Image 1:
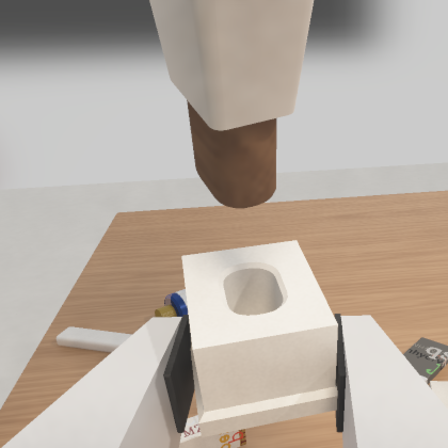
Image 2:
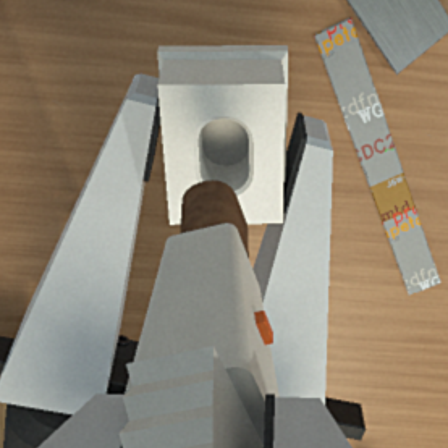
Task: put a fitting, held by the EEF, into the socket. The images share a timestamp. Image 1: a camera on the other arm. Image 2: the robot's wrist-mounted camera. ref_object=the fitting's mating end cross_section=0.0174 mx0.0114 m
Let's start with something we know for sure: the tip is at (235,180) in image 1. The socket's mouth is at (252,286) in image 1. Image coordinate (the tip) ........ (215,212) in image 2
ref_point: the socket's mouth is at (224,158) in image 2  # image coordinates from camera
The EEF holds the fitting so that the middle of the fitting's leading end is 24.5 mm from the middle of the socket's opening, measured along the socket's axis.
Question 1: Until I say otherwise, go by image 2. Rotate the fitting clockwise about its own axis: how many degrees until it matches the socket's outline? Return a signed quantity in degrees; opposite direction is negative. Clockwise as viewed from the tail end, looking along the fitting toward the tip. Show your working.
Across its tip, its midline runs from (190,218) to (240,206)
Matched to the socket, that would run from (189,213) to (241,212)
So it's rolled about 16° counterclockwise
=> 16
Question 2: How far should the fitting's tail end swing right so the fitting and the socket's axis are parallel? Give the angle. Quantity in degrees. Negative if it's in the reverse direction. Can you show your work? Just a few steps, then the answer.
Tip at (215,212)
50 mm back along its center line: (213,409)
If it were straight, that would be at (207,364)
The difference has a component of 7.8 px right
At about 6.24 px/mm, that's 7.8 / 6.24 = 1.2 mm
Its tail end leans asin(1.2 / 50) = 1° that way, so its tip points left
=> -1
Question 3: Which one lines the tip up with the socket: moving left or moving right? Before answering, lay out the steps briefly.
Tip at (215,212), socket at (224,158)
Gap along the axis ≈ 24.5 mm
Pushed straight in, it lands at (218,163)
Its miss has a component of 5.8 px left
Scale that way ≈ 4.34 px/mm
Offset = 5.8 / 4.34 = 1.3 mm
=> Right
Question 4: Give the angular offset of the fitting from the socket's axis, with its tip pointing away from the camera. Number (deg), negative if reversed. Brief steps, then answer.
Tip at (215,212)
50 mm back along its center line: (213,409)
If it were straight, that would be at (207,364)
The difference has a component of 49.4 px away from the camera
At about 4.73 px/mm, that's 49.4 / 4.73 = 10.4 mm
Its tail end leans asin(10.4 / 50) = 12° that way, so its tip points toward the camera
=> -12
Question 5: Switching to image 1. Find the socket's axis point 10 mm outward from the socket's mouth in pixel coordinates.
(248,245)
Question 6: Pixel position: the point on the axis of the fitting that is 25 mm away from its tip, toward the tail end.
(226,31)
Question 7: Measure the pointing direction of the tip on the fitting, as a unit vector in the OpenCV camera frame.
[-0.05, 0.66, 0.75]
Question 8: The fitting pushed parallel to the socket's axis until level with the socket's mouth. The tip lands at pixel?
(246,290)
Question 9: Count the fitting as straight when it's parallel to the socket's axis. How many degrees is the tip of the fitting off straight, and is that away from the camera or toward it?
12°, away from the camera
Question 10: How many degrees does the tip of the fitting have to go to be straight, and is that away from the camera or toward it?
12°, toward the camera
